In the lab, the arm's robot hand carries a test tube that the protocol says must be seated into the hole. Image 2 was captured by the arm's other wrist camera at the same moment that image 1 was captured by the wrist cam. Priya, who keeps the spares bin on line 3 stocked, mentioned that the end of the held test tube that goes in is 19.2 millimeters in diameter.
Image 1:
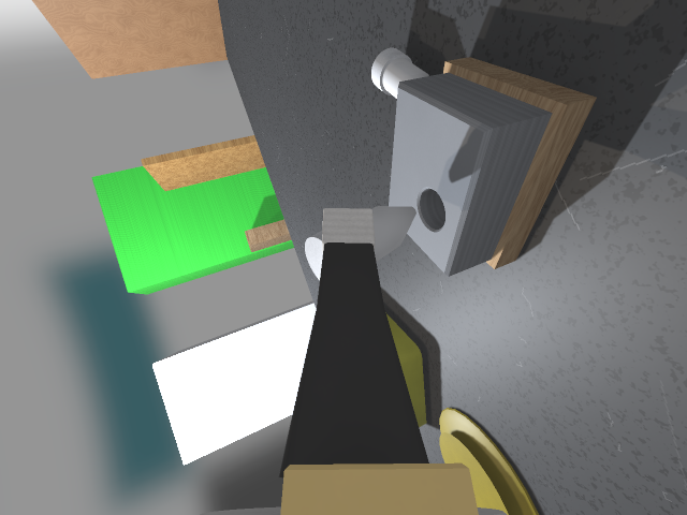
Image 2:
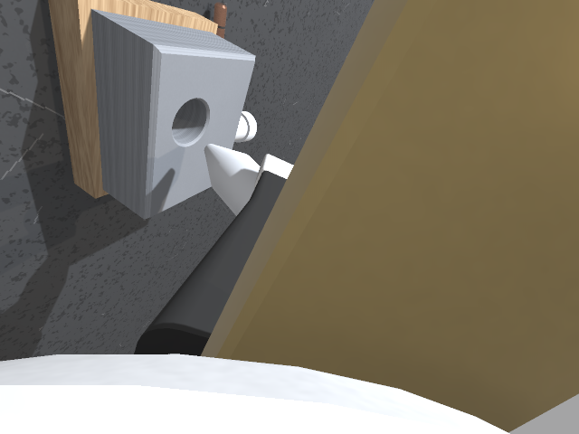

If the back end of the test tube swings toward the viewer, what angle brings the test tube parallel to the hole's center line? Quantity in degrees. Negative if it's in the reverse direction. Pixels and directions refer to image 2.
-14

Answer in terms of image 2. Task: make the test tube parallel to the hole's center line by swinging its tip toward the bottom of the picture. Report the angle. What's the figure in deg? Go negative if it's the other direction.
11

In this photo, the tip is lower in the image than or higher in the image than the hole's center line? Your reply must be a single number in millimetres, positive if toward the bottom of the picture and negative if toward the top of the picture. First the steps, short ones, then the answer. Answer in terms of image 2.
Tip at [209, 148], hole at [192, 123]
Gap along the axis ≈ 12.3 mm
Pushed straight in, it lands at [186, 134]
Its miss has a component of 12.2 px toward the bottom of the picture
Scale that way ≈ 2.37 px/mm
Offset = 12.2 / 2.37 = 5.1 mm
Final answer: 5.1

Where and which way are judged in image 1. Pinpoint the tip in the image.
[411, 211]

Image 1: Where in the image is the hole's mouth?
[430, 209]

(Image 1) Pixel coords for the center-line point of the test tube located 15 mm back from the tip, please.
[389, 225]

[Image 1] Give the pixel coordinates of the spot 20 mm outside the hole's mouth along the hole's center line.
[393, 222]

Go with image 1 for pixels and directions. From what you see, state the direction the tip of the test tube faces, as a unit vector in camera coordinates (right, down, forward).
[0.74, -0.46, 0.49]

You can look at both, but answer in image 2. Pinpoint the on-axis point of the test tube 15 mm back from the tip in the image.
[229, 170]

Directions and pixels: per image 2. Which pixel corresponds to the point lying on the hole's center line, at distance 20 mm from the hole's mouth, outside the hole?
[229, 146]

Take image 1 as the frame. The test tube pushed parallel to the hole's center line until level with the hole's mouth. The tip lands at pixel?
[435, 204]

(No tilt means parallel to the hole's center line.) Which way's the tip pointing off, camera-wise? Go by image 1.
Away from the camera.

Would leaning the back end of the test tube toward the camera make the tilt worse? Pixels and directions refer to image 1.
Yes
